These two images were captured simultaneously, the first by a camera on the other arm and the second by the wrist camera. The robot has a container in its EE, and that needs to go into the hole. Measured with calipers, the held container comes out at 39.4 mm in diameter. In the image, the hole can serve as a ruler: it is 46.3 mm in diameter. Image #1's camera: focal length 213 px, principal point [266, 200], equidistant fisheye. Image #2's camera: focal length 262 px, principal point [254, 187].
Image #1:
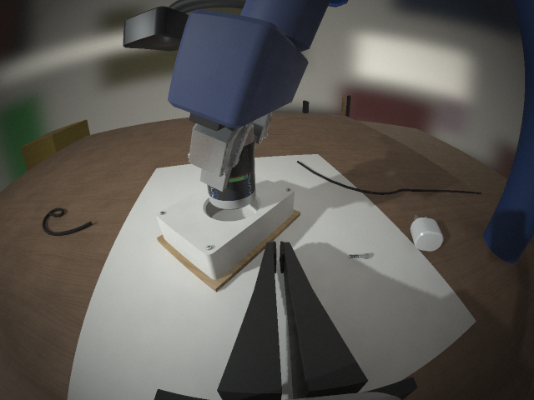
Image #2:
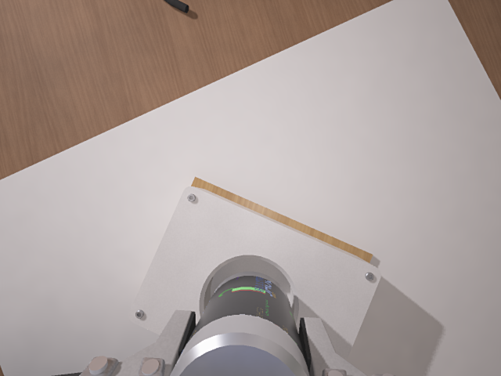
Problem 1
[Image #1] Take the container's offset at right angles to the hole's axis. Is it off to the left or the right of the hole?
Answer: right
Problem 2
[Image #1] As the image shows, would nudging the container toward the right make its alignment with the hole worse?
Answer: Yes
